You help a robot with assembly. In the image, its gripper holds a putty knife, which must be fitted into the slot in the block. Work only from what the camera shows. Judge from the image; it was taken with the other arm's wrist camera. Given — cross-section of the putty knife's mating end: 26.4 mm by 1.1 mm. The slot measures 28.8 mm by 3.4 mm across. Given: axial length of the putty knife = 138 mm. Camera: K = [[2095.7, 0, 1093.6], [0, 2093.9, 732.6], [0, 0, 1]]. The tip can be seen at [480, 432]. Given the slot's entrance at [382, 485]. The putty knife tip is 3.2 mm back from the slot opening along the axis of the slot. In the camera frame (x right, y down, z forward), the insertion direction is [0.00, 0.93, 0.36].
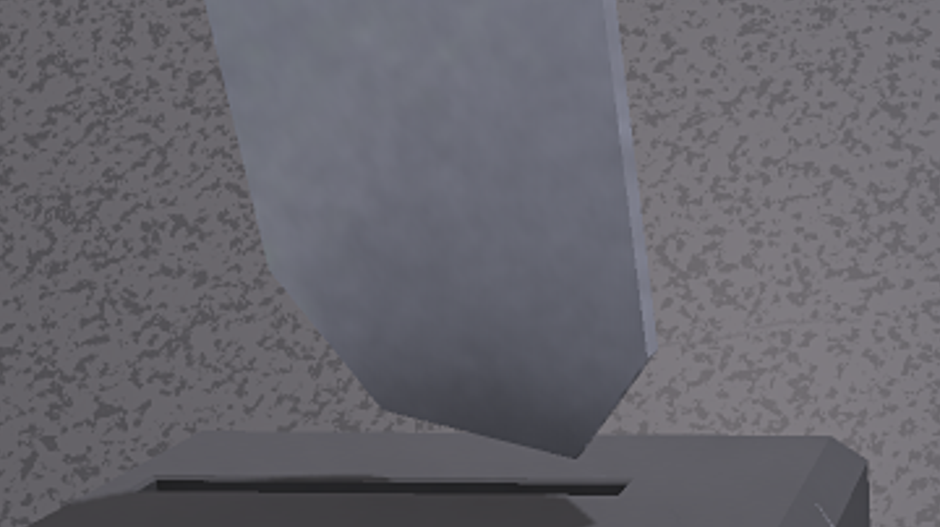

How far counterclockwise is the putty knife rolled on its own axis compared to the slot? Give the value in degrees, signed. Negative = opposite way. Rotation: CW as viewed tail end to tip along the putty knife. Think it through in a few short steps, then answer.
Across its tip, its midline runs from [386, 408] to [576, 457]
Matched to the slot, that would run from [364, 430] to [595, 434]
So it's rolled about 23° clockwise
Answer: -23
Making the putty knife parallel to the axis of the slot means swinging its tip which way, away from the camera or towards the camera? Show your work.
If it were straight, the putty knife would be seen about 77° from end-on
It's seen about 62° from end-on
Its tail end leans 77 - 62 = 15° towards the camera, so its tip points away from the camera
Answer: Towards
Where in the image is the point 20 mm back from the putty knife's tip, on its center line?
[419, 102]
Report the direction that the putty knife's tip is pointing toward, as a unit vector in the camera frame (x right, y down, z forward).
[-0.01, 0.80, 0.60]
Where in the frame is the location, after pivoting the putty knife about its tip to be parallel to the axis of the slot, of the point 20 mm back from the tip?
[443, 80]
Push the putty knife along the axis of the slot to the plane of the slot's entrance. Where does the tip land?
[485, 484]
